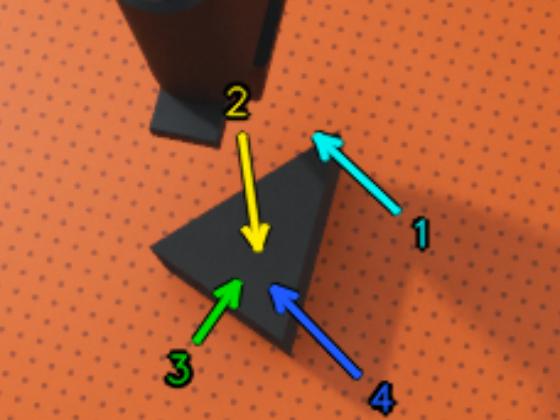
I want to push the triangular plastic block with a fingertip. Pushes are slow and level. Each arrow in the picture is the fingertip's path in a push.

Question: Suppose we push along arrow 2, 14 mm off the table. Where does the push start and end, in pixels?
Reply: From (242, 135) to (257, 247)

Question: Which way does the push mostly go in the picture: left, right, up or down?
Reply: down

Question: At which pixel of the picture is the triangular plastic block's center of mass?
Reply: (262, 249)

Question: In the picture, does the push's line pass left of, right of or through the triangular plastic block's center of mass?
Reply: Through it

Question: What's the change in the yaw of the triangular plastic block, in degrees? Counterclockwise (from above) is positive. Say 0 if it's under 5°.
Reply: 0
